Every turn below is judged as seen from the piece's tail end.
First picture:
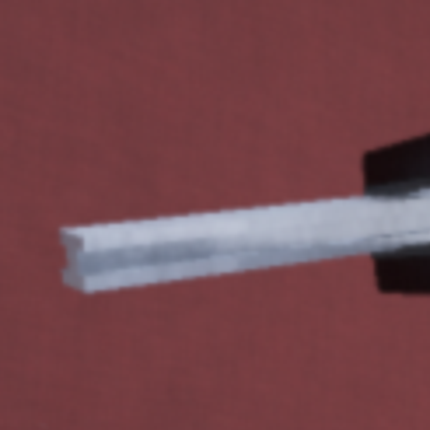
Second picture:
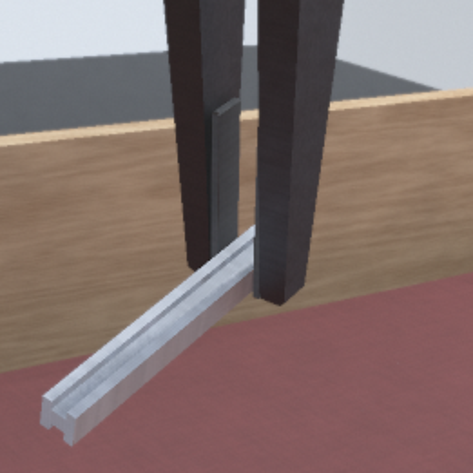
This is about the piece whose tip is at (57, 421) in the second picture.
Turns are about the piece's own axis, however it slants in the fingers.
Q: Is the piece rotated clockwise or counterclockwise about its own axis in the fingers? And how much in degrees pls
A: 11° counterclockwise
